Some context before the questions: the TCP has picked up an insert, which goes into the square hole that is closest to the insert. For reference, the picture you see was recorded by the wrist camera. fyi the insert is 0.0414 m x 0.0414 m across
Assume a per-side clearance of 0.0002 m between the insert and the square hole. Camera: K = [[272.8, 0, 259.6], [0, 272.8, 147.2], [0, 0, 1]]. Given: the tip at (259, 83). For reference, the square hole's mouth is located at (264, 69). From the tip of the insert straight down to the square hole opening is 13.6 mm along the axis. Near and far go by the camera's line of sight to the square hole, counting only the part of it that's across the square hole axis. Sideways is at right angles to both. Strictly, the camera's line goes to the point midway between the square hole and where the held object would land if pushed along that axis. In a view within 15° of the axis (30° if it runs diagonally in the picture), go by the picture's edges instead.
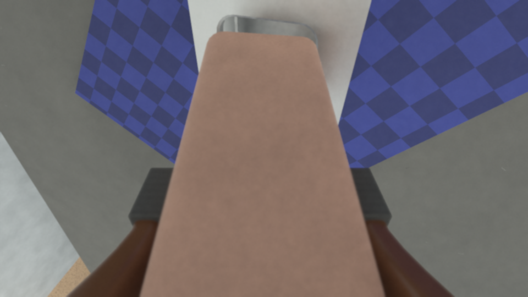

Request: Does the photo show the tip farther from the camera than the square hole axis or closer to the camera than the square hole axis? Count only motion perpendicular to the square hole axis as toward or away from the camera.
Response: closer
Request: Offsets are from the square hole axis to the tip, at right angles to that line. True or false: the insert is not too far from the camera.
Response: True
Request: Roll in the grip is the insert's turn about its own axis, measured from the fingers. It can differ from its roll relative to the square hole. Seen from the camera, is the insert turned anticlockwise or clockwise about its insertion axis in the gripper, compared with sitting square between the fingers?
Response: Clockwise
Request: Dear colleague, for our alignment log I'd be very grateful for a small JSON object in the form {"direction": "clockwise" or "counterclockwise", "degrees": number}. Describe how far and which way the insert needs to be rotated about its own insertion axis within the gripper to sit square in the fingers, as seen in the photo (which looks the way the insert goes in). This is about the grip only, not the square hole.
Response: {"direction": "counterclockwise", "degrees": 4}
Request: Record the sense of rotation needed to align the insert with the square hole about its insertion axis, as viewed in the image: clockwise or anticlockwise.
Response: anticlockwise
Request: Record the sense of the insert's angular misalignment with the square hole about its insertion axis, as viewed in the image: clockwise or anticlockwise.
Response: clockwise
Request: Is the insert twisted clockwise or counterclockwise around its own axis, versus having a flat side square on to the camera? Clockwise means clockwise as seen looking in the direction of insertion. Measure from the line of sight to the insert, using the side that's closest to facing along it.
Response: clockwise
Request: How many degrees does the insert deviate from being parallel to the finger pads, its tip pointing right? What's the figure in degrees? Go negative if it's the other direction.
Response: 0
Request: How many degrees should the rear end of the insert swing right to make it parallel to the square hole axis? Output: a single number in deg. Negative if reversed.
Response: -18
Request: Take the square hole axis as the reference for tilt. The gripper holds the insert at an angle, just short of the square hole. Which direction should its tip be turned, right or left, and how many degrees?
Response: Right, 18 degrees
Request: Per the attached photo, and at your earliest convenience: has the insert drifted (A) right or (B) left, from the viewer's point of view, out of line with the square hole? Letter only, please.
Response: A
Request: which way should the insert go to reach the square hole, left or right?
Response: left
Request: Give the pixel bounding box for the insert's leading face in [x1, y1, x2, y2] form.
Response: [204, 29, 321, 122]
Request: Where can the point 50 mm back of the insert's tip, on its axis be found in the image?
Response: (259, 185)
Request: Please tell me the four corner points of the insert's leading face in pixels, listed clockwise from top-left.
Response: (204, 29), (321, 37), (300, 122), (212, 118)
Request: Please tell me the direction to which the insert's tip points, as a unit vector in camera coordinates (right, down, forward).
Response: [0.00, -0.75, 0.66]
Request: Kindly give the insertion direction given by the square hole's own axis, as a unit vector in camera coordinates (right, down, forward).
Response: [0.30, -0.65, 0.70]
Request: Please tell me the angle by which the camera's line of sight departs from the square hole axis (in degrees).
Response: 31°
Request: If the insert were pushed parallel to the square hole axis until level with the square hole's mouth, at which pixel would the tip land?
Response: (268, 68)
